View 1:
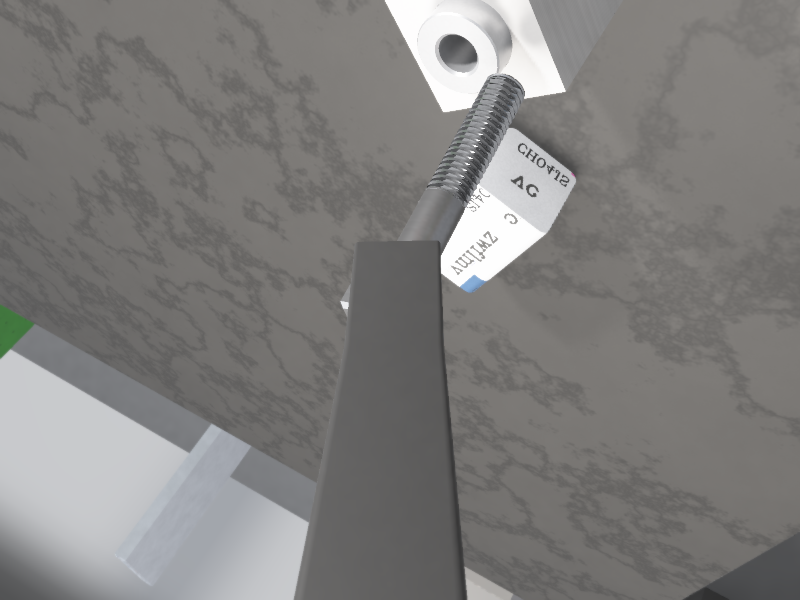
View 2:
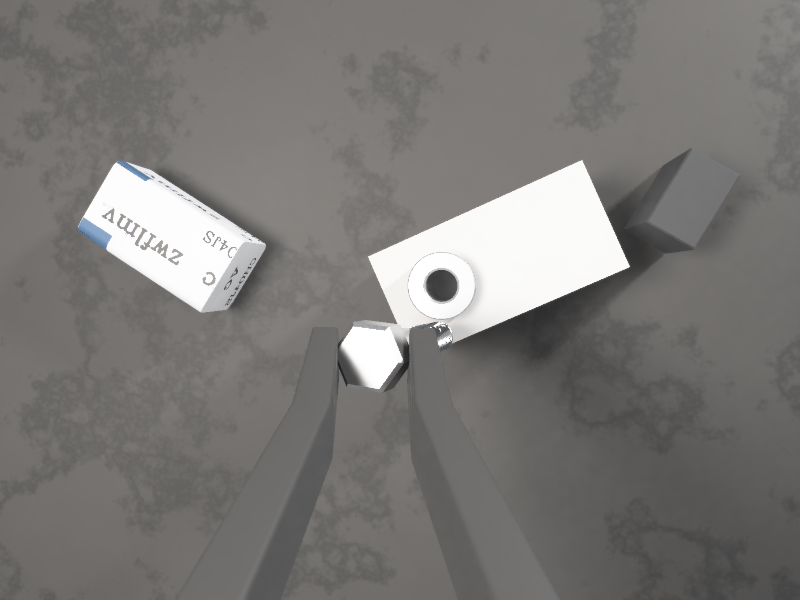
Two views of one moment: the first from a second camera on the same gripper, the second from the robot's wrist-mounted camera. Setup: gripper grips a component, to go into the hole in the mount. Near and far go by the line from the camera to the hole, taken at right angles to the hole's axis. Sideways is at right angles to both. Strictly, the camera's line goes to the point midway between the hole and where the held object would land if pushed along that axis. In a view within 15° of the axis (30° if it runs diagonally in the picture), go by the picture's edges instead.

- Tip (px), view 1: (506, 87)
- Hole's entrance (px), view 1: (456, 55)
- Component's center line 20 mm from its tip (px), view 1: (470, 154)
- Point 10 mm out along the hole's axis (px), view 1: (438, 79)
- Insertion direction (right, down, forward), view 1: [0.48, -0.72, 0.50]
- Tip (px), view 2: (438, 336)
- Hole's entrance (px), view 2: (441, 285)
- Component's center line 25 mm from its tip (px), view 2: (416, 343)
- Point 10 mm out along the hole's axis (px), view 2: (439, 286)
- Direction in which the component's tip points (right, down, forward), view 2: [0.31, -0.02, 0.95]
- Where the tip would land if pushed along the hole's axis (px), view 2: (439, 335)
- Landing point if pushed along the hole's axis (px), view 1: (518, 69)
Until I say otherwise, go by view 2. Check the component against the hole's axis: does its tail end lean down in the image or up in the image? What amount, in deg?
0°
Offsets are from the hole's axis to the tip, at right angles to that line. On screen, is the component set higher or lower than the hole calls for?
lower
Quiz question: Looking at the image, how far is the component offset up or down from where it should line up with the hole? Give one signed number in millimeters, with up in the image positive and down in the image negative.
-16.1 mm
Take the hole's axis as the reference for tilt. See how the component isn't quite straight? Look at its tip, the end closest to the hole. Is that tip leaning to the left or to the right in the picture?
Right
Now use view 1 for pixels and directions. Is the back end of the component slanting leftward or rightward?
It slants rightward.
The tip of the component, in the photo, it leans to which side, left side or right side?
left
